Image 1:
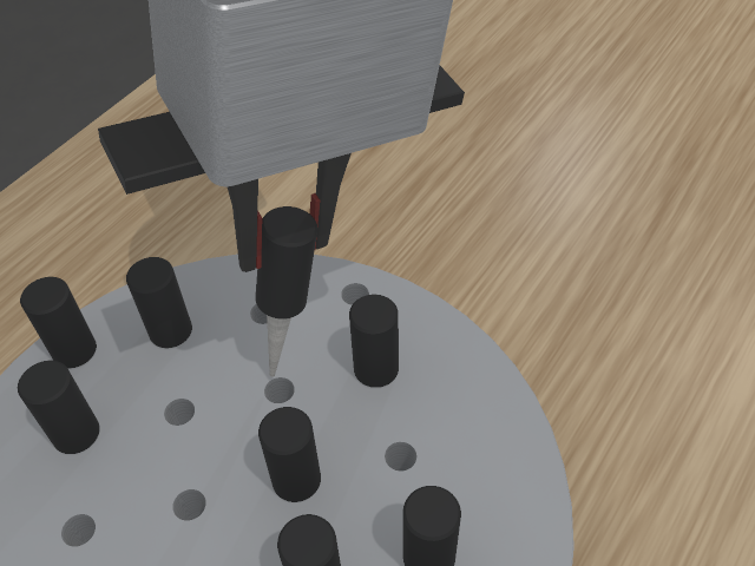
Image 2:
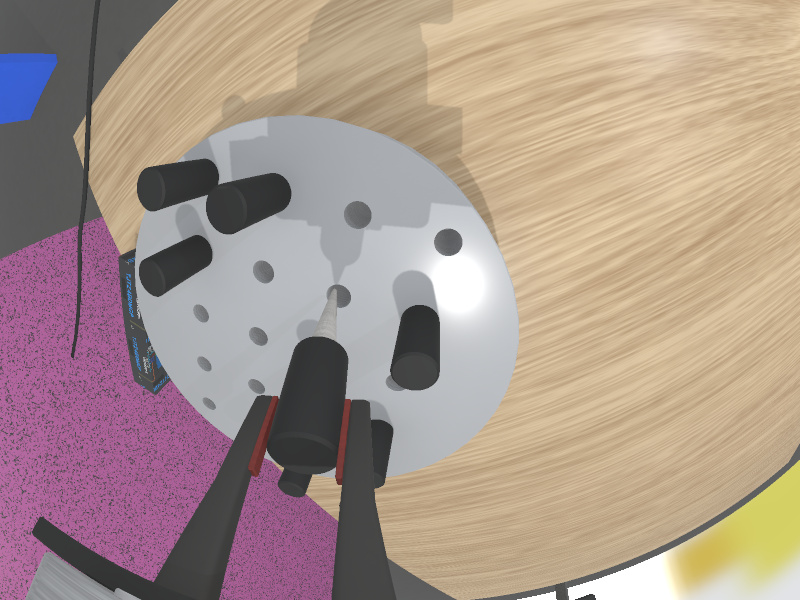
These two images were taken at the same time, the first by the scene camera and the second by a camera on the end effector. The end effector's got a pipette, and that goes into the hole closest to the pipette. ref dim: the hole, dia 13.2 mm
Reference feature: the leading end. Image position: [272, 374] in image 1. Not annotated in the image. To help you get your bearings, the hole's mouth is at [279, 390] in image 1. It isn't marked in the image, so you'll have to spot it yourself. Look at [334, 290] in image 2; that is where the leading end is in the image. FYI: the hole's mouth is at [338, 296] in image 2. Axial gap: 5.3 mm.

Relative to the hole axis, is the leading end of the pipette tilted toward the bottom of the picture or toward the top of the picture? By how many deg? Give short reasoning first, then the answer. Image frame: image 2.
Leading end at [334, 290]
50 mm back along its center line: [321, 354]
If it were straight, that would be at [296, 347]
The difference has a component of 6.1 px toward the bottom of the picture
At about 2.29 px/mm, that's 6.1 / 2.29 = 2.7 mm
Its rear end leans asin(2.7 / 50) = 3° that way, so its leading end points toward the top of the picture
Final answer: 3° up
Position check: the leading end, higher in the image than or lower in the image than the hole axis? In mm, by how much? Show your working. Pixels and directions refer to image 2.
Leading end at [334, 290], hole at [338, 296]
Gap along the axis ≈ 5.3 mm
Pushed straight in, it lands at [337, 286]
Its miss has a component of 9.9 px toward the top of the picture
Scale that way ≈ 1.79 px/mm
Offset = 9.9 / 1.79 = 5.5 mm
Final answer: 5.5 mm higher
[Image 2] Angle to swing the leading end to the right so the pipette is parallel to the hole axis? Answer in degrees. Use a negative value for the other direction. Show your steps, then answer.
Leading end at [334, 290]
50 mm back along its center line: [321, 354]
If it were straight, that would be at [296, 347]
The difference has a component of 23.0 px to the right
At about 2.58 px/mm, that's 23.0 / 2.58 = 8.9 mm
Its rear end leans asin(8.9 / 50) = 10° that way, so its leading end points to the left
Final answer: 10
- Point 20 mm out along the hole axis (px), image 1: [273, 365]
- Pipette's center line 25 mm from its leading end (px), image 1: [276, 340]
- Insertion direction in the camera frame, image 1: [0.02, 0.62, 0.78]
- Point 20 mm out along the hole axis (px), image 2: [327, 314]
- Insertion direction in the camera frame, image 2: [0.13, -0.39, 0.91]
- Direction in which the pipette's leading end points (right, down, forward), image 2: [-0.05, -0.44, 0.90]
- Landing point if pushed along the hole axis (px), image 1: [273, 381]
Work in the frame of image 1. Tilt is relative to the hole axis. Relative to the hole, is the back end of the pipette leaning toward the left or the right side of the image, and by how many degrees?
Toward the right side, 11 degrees
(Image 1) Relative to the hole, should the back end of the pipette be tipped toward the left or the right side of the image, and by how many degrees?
Toward the left side, 11 degrees
